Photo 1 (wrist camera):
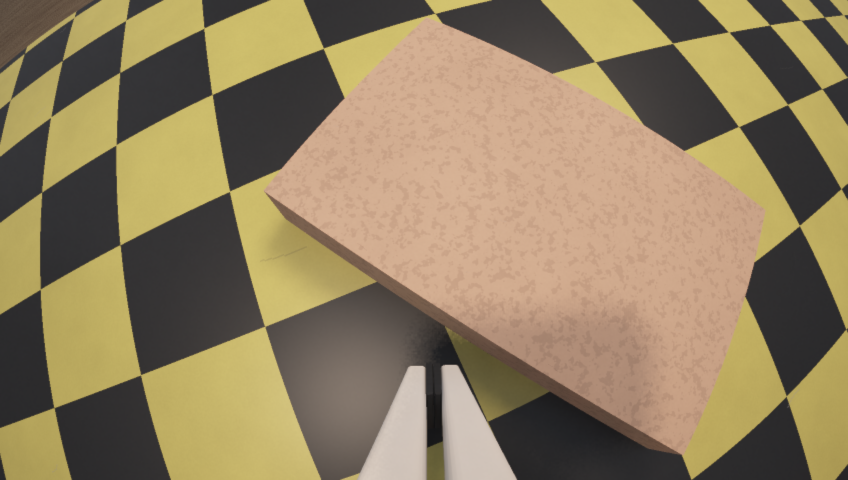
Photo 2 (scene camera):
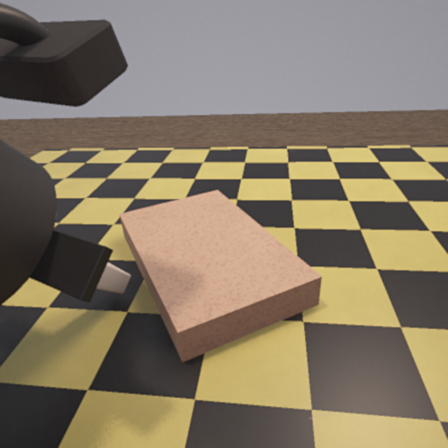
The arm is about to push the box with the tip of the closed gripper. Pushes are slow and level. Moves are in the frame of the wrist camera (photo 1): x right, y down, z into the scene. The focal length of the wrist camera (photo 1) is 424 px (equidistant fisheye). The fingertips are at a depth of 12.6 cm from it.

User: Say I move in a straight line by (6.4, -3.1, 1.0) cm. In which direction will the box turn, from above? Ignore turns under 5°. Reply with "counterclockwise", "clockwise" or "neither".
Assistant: counterclockwise

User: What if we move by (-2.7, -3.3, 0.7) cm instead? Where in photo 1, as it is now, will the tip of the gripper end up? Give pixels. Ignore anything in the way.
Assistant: (347, 274)

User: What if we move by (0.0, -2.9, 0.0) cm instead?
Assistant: (433, 287)
